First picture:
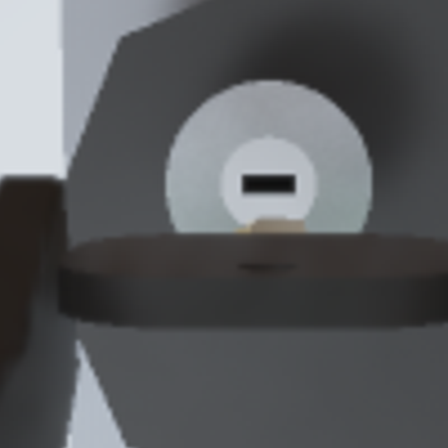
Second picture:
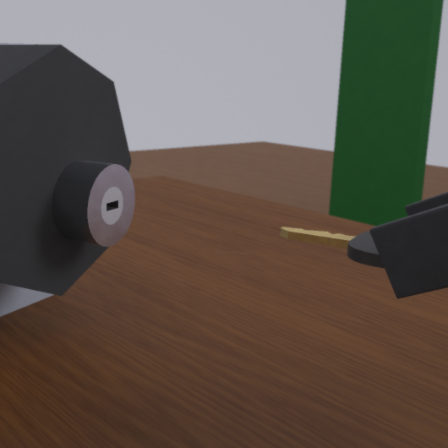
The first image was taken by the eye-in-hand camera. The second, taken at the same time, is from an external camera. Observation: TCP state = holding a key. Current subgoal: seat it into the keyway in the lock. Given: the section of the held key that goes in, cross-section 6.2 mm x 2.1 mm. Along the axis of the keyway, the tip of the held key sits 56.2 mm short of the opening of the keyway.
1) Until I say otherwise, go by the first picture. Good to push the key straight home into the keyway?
Yes. It's lined up and straight, so slide it straight in.
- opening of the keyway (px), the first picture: [268, 185]
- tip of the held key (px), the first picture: [268, 229]
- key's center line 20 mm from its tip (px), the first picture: [268, 253]
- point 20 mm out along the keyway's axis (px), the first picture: [268, 197]
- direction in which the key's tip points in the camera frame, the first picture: [0.00, -0.15, 0.99]
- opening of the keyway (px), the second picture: [112, 205]
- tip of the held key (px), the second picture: [281, 231]
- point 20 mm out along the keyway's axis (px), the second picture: [166, 213]
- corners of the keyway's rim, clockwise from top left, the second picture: [106, 203], [118, 200], [118, 207], [106, 211]
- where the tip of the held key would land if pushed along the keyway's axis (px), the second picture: [112, 205]
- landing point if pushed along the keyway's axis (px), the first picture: [268, 185]
